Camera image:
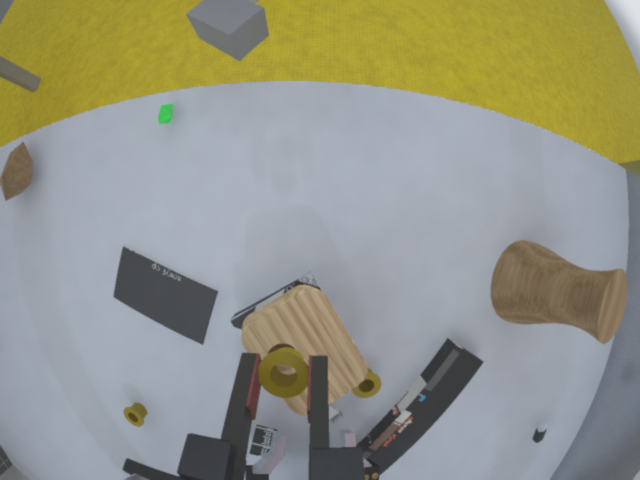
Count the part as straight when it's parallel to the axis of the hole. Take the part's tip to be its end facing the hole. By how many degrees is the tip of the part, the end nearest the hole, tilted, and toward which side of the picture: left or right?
14.0° to the right

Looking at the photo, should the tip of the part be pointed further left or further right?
It should be pointed further left.

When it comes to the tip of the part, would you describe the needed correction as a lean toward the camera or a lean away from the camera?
Toward

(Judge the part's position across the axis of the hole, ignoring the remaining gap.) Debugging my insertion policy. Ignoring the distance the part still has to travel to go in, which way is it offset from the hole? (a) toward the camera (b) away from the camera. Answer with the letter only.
a

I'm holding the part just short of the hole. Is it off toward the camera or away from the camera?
It's off toward the camera.
